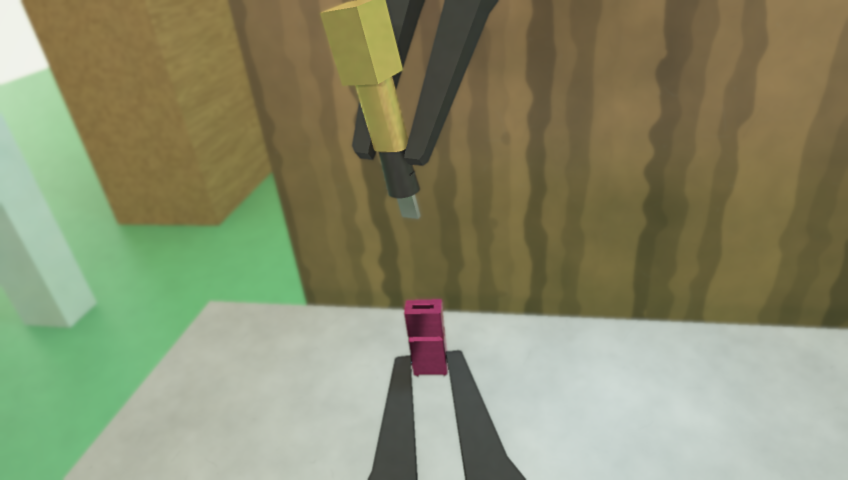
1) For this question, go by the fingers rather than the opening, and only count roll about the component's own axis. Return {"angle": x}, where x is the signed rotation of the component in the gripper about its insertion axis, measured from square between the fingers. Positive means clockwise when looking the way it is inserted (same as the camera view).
{"angle": 14}
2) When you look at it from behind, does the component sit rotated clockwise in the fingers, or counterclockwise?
clockwise
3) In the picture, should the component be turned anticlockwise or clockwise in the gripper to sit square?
anticlockwise
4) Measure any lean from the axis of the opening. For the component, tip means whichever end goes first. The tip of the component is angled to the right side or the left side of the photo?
It is angled to the right side.
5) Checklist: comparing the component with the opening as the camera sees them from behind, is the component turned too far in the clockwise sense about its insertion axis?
Yes
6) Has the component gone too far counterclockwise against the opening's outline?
No
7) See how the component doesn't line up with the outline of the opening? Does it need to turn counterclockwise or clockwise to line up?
counterclockwise
